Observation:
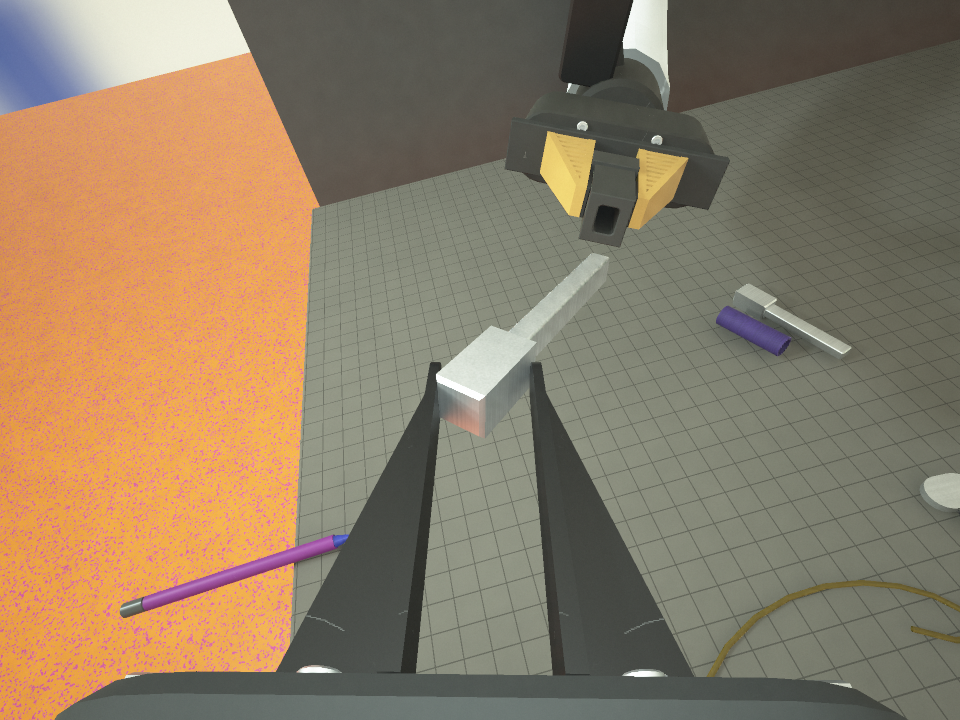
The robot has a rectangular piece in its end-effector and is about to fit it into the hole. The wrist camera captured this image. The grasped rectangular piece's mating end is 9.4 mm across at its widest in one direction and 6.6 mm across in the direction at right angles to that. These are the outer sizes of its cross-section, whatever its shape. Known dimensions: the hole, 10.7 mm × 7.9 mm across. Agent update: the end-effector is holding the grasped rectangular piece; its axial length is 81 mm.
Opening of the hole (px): (605, 220)
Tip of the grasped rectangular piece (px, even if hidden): (599, 267)
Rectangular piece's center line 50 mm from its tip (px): (525, 341)
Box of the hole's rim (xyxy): [591, 205, 620, 235]
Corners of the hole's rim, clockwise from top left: (599, 205), (620, 209), (612, 235), (591, 231)
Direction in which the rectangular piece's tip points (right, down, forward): [0.55, -0.52, 0.65]
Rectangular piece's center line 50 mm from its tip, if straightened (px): (590, 361)
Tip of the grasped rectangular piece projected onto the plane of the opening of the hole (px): (602, 227)
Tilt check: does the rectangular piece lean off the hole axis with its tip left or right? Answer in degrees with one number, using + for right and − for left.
20
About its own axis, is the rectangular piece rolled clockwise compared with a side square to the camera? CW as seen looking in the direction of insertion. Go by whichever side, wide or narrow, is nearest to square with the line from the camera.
No
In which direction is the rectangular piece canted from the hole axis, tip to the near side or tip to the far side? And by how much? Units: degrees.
Far side, 3 deg
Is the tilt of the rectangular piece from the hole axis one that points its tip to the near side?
No
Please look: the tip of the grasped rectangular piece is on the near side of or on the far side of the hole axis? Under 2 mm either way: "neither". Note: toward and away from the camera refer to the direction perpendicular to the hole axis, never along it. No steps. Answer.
Far side
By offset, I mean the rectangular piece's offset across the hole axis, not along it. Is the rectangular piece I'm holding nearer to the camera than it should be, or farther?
It's farther than it should be.
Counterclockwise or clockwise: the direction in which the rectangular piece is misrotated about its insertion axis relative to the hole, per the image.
counterclockwise
